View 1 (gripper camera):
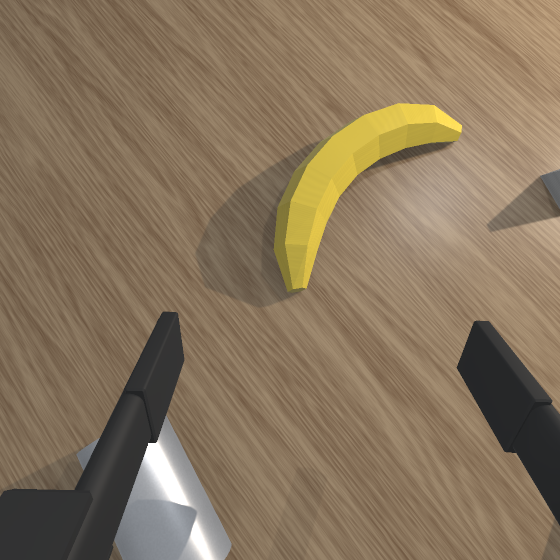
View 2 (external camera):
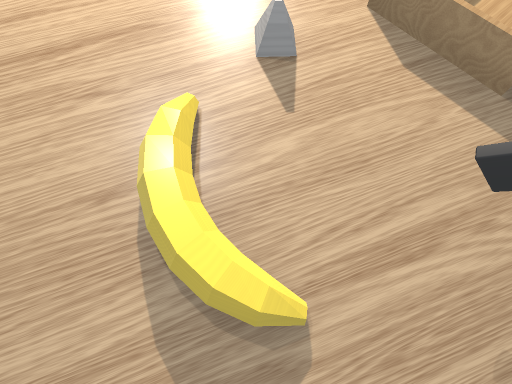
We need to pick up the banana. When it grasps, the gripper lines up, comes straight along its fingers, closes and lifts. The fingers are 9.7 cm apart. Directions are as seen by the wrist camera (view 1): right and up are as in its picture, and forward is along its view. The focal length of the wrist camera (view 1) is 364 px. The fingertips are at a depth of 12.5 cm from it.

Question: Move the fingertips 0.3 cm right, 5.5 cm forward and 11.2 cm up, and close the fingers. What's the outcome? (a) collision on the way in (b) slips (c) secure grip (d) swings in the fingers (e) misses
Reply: e

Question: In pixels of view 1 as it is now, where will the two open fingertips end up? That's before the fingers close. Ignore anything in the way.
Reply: (219, 93) and (414, 100)

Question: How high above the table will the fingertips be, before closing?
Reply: 5.6 cm
